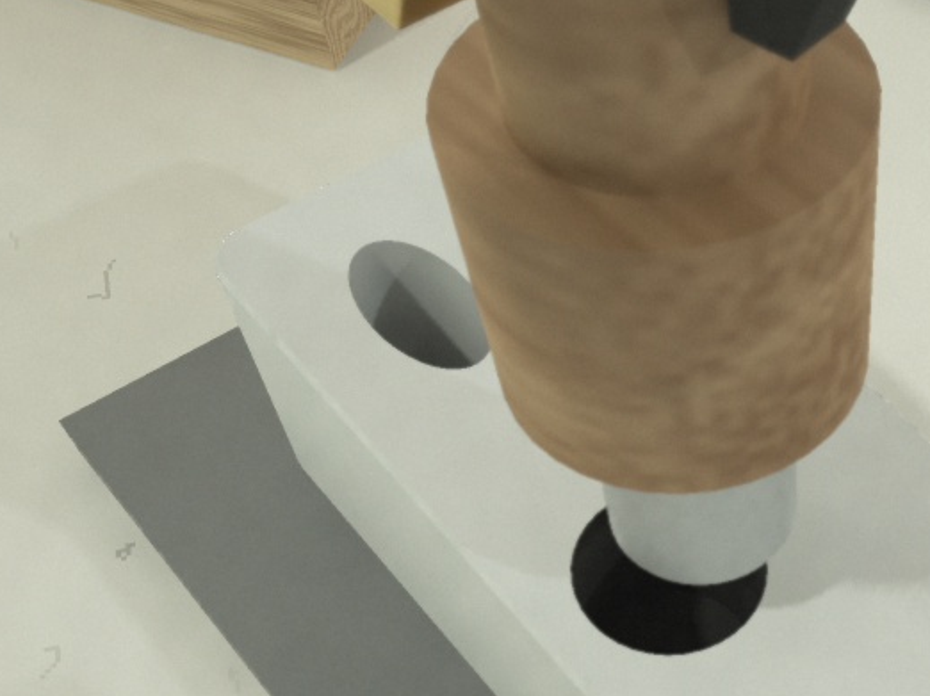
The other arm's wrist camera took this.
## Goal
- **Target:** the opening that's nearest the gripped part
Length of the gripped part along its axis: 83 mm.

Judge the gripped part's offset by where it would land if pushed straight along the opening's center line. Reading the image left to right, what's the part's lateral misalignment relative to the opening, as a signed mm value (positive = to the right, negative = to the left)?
+3.5 mm
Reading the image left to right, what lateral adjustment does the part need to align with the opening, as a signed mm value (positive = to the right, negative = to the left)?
-3.5 mm
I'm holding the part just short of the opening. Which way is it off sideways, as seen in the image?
Right.
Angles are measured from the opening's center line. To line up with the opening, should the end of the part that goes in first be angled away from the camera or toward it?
away
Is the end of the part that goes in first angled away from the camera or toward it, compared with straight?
toward
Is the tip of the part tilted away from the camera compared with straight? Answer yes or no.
no
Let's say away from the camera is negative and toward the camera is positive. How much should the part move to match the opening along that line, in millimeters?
+0.7 mm
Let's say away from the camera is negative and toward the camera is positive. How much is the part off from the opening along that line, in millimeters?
-0.7 mm
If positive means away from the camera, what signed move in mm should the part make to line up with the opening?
-0.7 mm
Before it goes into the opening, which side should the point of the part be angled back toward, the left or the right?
It should be angled back toward the left.
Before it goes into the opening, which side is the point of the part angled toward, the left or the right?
It's angled toward the right.
